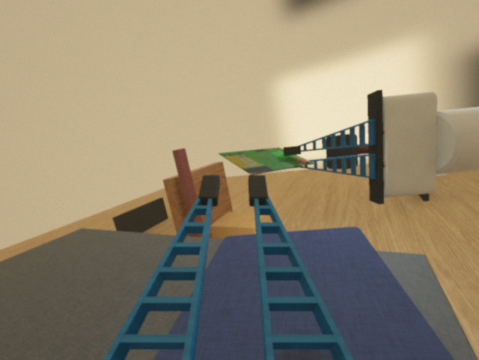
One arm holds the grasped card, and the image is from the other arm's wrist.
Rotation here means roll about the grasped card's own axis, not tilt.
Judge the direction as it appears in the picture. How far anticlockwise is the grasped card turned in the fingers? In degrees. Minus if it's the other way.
-21.9
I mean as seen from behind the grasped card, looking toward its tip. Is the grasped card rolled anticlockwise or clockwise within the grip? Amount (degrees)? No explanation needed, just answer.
21.9° anticlockwise
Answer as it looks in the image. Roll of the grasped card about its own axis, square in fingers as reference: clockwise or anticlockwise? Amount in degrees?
21.9° clockwise
